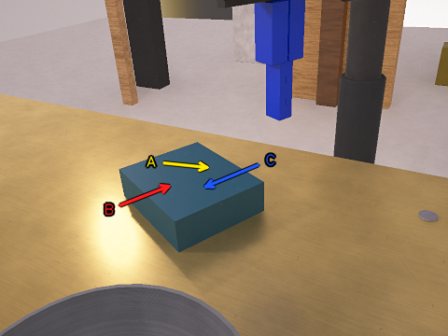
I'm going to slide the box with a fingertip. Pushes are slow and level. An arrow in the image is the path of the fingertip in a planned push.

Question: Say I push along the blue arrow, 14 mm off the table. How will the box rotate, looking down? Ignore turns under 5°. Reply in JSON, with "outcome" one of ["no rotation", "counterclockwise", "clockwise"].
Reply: {"outcome": "no rotation"}

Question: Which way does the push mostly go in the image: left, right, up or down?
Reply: left

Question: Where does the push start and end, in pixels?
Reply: From (257, 165) to (205, 186)
